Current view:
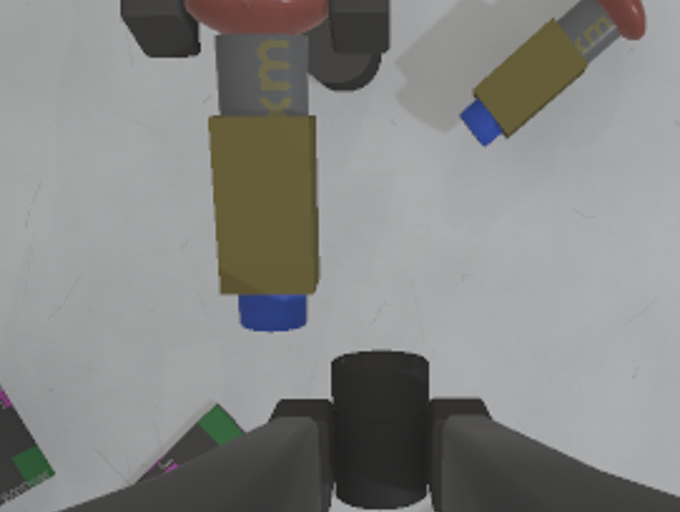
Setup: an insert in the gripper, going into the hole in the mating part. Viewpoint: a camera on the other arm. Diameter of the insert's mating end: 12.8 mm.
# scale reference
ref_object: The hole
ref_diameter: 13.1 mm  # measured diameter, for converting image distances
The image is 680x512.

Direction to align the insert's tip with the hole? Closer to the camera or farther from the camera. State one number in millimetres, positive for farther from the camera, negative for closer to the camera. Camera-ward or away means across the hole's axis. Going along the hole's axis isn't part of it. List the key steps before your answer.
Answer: Tip at (273, 323), hole at (379, 360)
Gap along the axis ≈ 2.7 mm
Pushed straight in, it lands at (274, 338)
Its miss has a component of 24.4 px farther from the camera
Scale that way ≈ 1.13 px/mm
Offset = 24.4 / 1.13 = 21.6 mm
So: -21.6
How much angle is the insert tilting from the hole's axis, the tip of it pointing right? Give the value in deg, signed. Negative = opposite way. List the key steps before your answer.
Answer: Tip at (273, 323)
50 mm back along its center line: (260, 32)
If it were straight, that would be at (259, 34)
The difference has a component of 1.9 px right
At about 5.93 px/mm, that's 1.9 / 5.93 = 0.3 mm
Its tail end leans asin(0.3 / 50) = 0° that way
So: 0
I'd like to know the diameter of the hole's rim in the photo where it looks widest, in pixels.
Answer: 77
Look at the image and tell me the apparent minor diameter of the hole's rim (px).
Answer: 17
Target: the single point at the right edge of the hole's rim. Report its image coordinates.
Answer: (418, 359)
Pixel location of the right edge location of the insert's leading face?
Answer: (306, 323)
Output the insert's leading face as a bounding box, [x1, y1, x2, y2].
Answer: [241, 316, 306, 331]
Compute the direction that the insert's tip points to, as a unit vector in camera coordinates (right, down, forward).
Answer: [-0.01, 0.93, 0.37]
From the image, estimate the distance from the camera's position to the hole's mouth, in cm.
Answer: 14.5 cm
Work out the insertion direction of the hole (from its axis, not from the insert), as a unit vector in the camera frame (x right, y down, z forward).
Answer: [0.01, 0.95, 0.31]
